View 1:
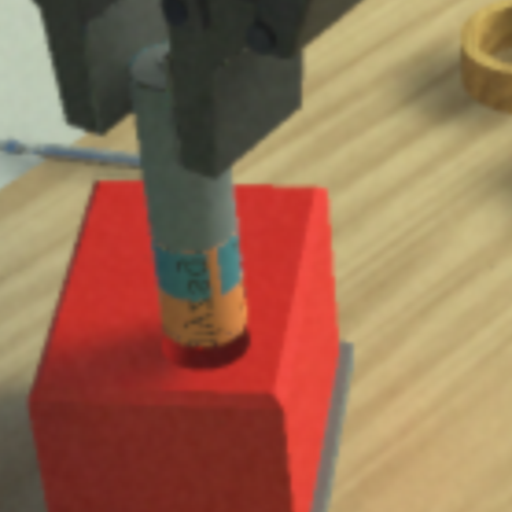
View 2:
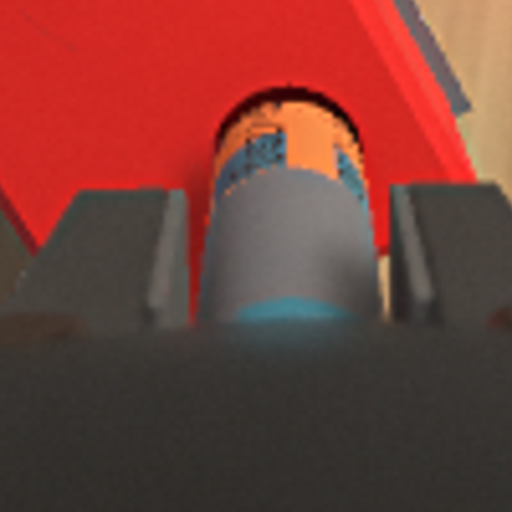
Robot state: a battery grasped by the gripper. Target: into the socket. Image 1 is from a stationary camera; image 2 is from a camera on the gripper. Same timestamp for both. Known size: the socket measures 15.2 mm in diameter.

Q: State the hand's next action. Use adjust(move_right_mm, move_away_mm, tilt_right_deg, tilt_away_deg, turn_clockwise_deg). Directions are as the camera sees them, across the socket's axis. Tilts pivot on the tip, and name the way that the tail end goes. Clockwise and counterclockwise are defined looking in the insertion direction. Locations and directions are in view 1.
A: adjust(-0.1, 0.0, 0, 0, 0)
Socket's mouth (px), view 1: (206, 342)
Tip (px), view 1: (204, 322)
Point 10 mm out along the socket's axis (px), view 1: (200, 294)
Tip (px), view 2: (288, 171)
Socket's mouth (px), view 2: (287, 158)
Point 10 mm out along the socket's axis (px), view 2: (288, 192)
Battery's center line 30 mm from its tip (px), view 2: (290, 296)
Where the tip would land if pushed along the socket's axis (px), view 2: (288, 157)
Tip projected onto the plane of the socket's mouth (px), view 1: (207, 341)
